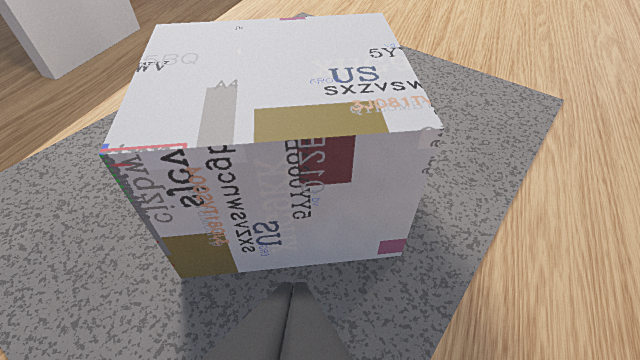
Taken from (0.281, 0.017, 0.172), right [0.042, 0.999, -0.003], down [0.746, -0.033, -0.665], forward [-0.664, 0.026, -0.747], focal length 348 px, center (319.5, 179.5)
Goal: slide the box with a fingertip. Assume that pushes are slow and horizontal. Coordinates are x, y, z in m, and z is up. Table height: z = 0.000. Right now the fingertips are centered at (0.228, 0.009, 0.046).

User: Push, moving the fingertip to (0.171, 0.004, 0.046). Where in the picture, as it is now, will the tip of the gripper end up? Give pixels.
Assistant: (285, 184)

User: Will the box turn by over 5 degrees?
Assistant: No.
